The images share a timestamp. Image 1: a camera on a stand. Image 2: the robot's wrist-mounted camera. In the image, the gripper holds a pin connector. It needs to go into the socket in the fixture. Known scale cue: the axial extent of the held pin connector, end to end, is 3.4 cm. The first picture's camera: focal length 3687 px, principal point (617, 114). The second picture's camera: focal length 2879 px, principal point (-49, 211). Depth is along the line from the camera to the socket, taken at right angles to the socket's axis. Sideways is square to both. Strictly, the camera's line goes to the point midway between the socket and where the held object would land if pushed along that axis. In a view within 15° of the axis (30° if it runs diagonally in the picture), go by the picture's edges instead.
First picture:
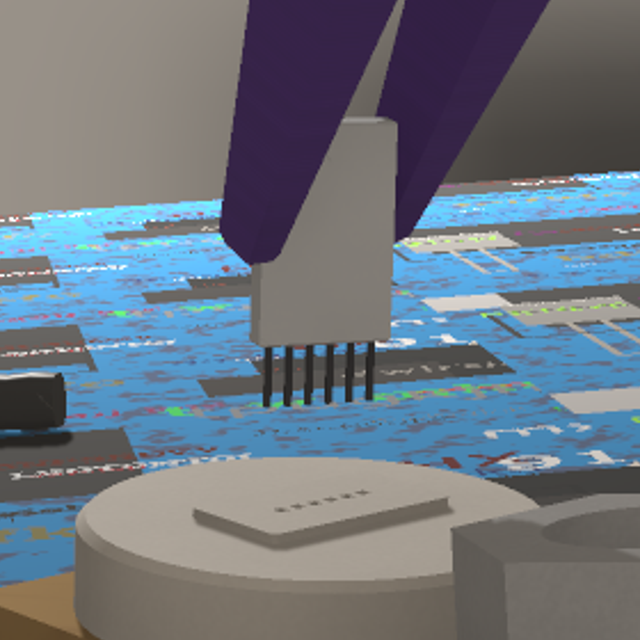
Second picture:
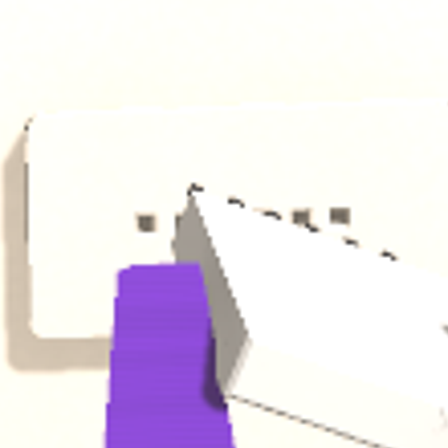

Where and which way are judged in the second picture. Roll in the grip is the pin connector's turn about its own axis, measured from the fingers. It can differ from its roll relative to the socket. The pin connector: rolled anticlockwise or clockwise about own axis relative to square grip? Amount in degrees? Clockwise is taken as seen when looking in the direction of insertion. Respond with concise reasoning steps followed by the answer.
Across its leading end, its midline runs from (288, 230) to (293, 218)
Square in the fingers, that would run from (290, 230) to (291, 218)
So it's rolled about 22° clockwise
Final answer: Clockwise, 22°
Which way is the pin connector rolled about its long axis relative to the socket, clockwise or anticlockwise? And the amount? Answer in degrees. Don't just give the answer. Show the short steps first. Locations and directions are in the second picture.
Across its leading end, its midline runs from (288, 230) to (293, 218)
Matched to the socket, that would run from (290, 230) to (291, 218)
So it's rolled about 22° clockwise
Final answer: Clockwise, 22°
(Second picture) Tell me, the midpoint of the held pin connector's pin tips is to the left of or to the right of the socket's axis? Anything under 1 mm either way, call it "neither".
Right
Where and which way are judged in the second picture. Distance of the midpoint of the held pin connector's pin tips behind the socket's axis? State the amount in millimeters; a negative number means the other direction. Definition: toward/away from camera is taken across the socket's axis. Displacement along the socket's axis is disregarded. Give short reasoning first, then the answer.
The second picture: leading end at (291, 224), socket at (242, 221)
The first picture: leading end at (318, 403), socket at (322, 501)
Let g be the gap along the axis, d the offset away from the second picture's camera, and s the offset to the right in the second picture
s ≈ 2.7 mm
In the second picture it looks 1.3 mm out along the axis: 0.31 g + 0.95 d - 0.02 s = 1.3
In the first picture it looks 11.4 mm out along the axis: 0.97 g - 0.11 d + 0.24 s = 11.4
Solving: g = 10.8 mm, d = -2.1 mm
Final answer: -2.1
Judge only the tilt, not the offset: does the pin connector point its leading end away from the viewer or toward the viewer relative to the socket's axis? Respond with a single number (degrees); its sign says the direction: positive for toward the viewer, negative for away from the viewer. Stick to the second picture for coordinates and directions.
0
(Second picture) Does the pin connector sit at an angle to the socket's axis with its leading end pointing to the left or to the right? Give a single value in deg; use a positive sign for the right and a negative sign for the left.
0
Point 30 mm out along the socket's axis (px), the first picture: (329, 250)
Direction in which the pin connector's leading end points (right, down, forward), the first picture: [-0.04, 0.99, 0.16]
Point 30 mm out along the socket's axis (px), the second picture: (310, 377)
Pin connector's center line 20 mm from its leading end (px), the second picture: (343, 329)
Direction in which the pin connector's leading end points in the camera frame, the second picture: [-0.03, -0.28, 0.96]
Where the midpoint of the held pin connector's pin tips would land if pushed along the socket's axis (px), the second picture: (267, 176)
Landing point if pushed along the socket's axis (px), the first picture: (315, 493)
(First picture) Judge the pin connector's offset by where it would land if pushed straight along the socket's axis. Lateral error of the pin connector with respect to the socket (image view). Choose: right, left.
Left
